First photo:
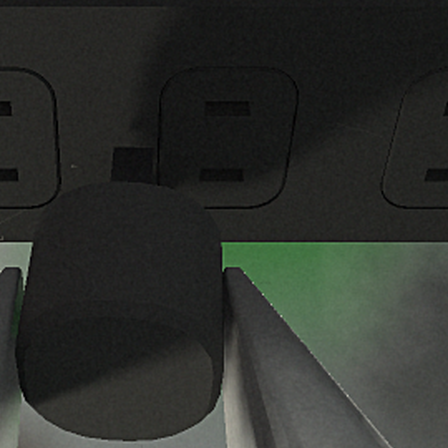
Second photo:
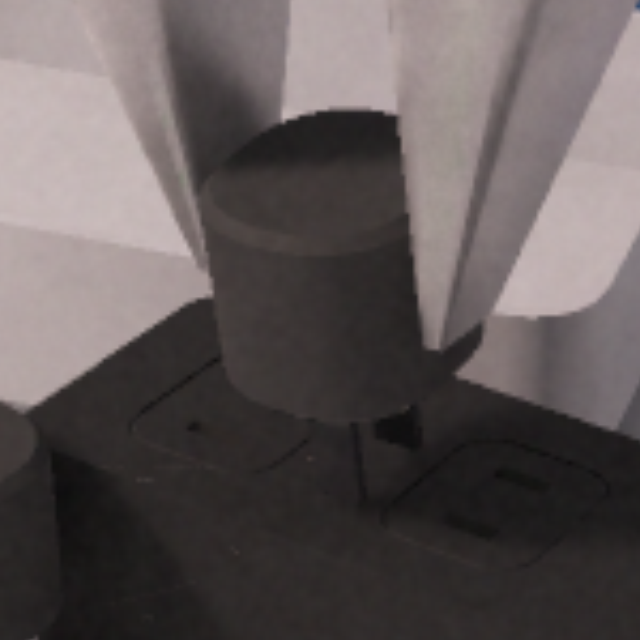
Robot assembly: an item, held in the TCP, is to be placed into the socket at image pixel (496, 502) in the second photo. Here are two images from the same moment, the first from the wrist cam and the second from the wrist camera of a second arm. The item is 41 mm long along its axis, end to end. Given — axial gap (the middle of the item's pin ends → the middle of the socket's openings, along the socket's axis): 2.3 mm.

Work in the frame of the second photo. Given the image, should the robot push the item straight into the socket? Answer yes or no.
No. Swing the item's back end 6° right and 3° away from the camera, pivoting on its tip. Shift the item 15.5 mm right and 3.0 mm toward the camera. Then guide it straight in.
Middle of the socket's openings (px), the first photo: [225, 142]
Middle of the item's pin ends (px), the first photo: [133, 179]
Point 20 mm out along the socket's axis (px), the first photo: [236, 220]
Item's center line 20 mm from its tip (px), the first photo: [126, 269]
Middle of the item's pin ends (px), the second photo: [371, 470]
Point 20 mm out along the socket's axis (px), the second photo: [500, 360]
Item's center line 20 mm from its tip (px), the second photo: [353, 331]
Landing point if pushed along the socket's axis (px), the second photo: [371, 486]
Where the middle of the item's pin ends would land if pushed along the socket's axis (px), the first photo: [133, 171]

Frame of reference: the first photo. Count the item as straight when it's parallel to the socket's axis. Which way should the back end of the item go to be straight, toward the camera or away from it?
Toward the camera, by 5°.

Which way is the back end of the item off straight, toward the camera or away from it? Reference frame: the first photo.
Away from the camera, by 5°.

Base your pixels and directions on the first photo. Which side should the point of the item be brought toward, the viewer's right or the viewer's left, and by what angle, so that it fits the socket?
The viewer's left, 4°

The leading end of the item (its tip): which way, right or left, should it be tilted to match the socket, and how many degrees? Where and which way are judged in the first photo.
Left, 4°
